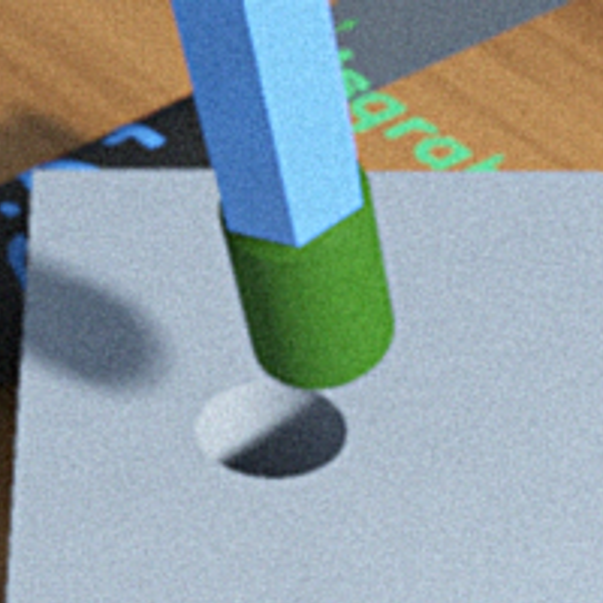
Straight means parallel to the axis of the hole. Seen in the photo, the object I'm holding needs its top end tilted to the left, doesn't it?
No

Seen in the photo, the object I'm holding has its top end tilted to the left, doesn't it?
Yes

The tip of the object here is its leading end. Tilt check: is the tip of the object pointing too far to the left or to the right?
right

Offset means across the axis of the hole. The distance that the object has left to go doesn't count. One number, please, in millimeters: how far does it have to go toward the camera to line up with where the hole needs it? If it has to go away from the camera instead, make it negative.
-3.2 mm

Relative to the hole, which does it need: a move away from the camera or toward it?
away

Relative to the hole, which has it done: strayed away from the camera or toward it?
toward

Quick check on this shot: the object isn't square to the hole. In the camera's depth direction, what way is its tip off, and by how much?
Away from the camera, 13.1°

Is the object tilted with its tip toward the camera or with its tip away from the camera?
It's tilted 13.1° with its tip away from the camera.

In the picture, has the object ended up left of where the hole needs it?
No
